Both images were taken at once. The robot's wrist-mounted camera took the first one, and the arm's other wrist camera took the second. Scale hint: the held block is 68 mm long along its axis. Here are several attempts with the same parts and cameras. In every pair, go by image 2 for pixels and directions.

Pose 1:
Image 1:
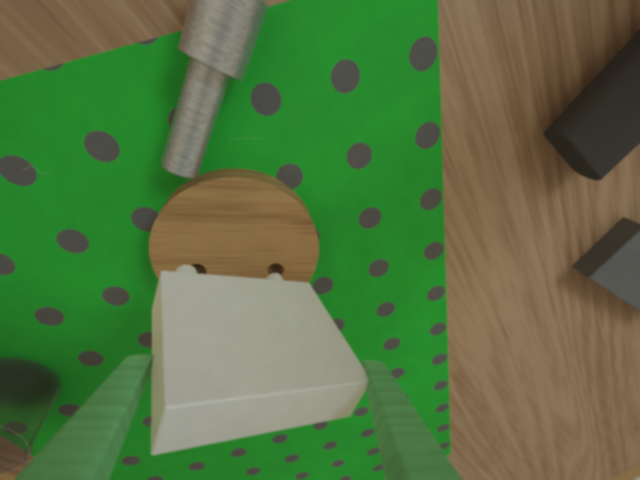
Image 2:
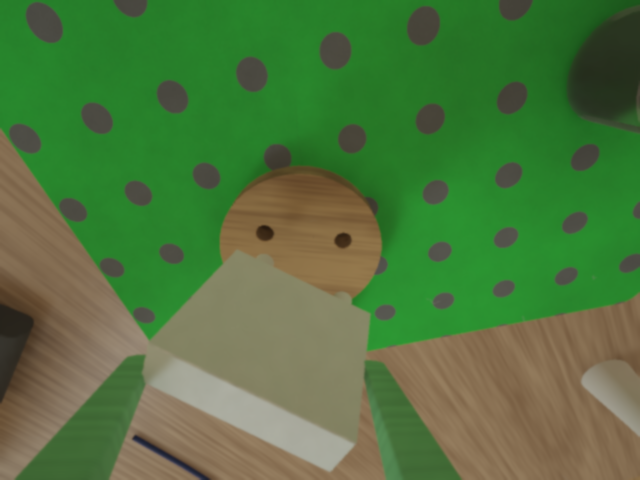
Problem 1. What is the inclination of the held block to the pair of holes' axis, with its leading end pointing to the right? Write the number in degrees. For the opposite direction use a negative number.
13
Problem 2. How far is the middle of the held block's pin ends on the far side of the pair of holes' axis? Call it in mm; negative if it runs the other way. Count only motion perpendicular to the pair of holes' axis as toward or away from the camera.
11.6
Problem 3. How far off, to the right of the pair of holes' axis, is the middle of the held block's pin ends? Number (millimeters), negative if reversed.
0.7
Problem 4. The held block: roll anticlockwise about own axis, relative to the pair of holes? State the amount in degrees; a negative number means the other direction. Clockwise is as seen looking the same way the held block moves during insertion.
-16
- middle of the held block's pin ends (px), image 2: [304, 279]
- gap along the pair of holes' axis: 20.9 mm

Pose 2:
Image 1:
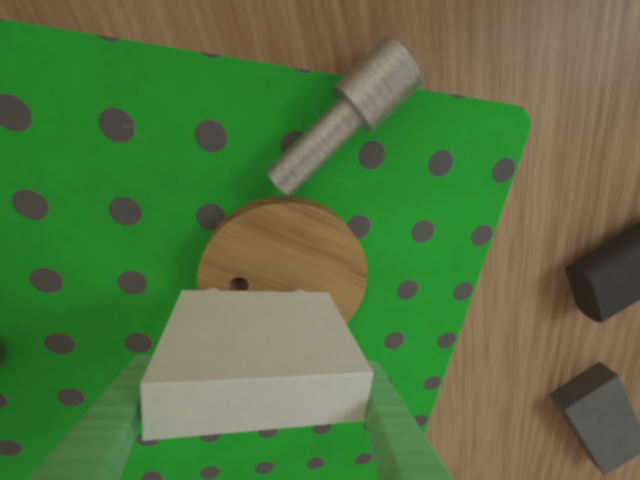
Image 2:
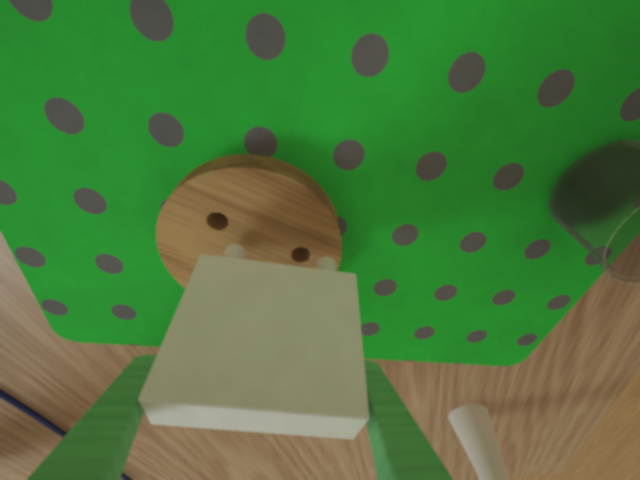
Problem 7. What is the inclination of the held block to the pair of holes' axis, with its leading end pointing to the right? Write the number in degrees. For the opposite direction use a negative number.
2
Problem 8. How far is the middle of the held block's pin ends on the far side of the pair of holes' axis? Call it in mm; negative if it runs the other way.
4.1
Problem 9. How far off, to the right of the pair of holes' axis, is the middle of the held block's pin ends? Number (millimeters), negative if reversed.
10.1
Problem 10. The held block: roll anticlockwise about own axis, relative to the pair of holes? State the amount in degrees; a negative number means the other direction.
20
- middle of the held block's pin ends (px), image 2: [281, 256]
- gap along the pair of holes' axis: 5.4 mm
